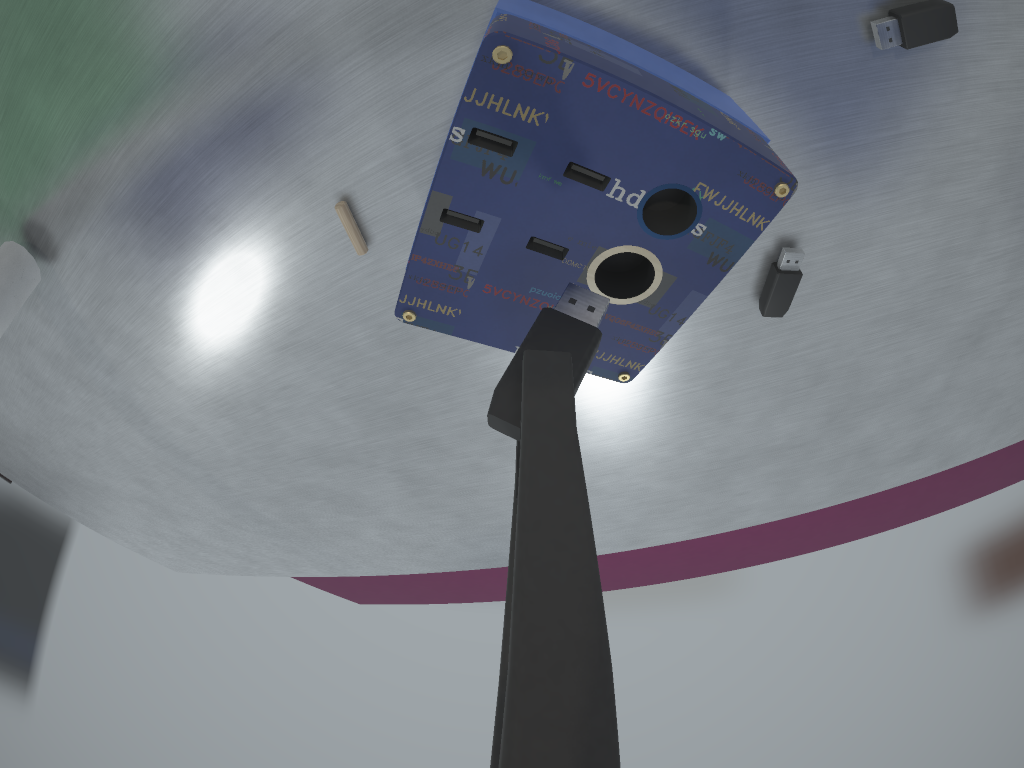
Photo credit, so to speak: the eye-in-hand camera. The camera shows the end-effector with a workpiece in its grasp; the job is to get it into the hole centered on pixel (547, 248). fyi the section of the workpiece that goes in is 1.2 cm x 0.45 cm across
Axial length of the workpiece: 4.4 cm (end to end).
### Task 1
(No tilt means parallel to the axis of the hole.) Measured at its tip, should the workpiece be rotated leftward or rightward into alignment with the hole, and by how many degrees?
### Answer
Leftward, 26°
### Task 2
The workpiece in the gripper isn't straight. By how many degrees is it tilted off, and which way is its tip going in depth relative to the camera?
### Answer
7°, tip toward the camera
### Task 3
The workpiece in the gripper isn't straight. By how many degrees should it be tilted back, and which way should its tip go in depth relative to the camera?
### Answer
7°, tip away from the camera
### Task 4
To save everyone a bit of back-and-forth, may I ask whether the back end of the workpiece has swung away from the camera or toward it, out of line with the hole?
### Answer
Away
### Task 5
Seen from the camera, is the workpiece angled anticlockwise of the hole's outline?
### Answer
Yes
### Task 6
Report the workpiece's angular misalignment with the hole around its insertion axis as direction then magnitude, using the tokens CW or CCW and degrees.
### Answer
CCW 18
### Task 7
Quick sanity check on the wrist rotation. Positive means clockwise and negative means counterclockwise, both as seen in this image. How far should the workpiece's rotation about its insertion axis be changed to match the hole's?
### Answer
18°
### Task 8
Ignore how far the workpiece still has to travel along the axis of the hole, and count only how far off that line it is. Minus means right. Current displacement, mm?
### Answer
-10.8 mm
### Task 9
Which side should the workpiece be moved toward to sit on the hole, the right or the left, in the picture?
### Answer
left
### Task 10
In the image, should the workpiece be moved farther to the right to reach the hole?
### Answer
No
